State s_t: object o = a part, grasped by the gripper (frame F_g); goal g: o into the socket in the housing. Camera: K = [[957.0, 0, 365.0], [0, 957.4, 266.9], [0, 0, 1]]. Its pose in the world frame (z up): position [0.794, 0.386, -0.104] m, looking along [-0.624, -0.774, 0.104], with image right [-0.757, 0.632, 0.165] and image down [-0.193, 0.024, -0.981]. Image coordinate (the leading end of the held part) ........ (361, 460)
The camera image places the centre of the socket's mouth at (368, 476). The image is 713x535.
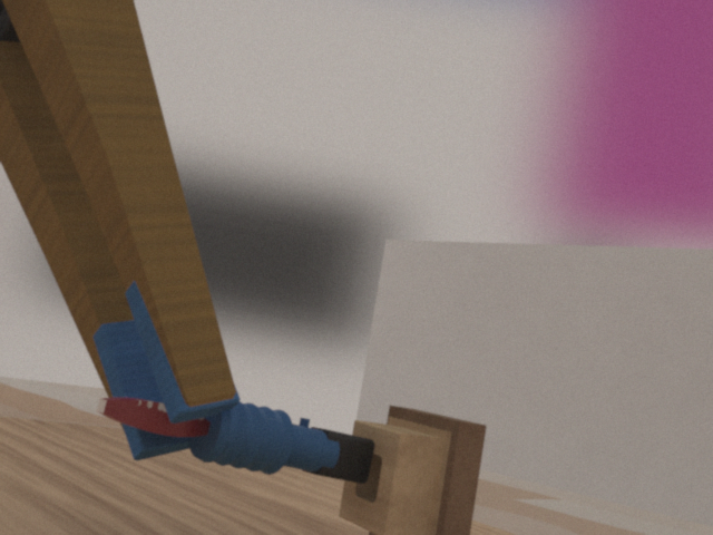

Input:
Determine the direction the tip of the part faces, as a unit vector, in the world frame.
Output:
[-0.98, 0.19, -0.08]

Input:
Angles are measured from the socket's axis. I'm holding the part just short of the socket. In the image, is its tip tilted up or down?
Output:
Down

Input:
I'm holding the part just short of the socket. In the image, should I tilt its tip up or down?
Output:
Up

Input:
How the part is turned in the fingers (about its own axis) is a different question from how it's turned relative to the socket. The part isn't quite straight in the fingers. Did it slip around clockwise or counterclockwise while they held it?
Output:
It slipped around clockwise, 29 degrees.

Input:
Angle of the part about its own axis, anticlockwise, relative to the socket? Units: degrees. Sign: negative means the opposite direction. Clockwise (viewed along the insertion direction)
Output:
3

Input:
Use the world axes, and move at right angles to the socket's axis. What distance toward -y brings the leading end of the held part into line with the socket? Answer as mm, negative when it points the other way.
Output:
-3.5

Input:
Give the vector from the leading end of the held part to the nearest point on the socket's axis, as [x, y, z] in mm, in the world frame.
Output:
[0.7, 3.5, -3.3]

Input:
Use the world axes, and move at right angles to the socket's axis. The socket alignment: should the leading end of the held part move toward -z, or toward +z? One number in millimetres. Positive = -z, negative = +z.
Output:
3.3

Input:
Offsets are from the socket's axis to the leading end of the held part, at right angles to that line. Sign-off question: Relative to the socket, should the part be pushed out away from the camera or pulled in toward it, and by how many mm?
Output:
In toward the camera, 3.1 mm

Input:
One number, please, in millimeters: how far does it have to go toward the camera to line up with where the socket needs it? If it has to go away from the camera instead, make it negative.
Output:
+3.1 mm
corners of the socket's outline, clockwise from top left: (361, 449), (383, 457), (375, 504), (354, 495)
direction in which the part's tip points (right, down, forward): [0.85, 0.27, 0.46]
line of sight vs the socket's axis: 61°
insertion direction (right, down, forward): [0.87, 0.19, 0.45]
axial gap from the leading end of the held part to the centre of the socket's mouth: 0.8 mm
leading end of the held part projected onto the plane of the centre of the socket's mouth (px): (364, 460)
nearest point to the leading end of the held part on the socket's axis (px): (365, 476)
